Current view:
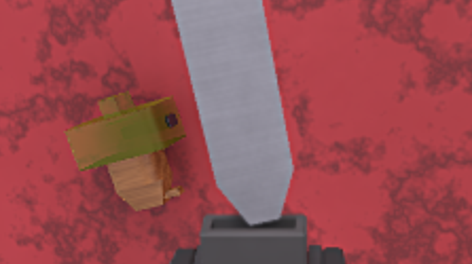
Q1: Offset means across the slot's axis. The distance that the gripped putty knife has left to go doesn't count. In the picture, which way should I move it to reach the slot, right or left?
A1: left
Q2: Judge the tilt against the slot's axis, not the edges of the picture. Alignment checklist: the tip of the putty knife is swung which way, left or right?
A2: right
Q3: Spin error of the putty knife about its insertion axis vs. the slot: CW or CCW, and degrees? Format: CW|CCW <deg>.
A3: CCW 11.4
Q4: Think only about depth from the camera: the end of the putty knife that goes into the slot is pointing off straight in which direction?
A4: Toward the camera
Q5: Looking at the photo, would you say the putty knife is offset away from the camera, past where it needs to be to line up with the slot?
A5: No
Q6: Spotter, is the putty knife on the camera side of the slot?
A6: Yes
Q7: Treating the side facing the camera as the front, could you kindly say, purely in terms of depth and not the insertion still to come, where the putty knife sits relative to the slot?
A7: In front of it
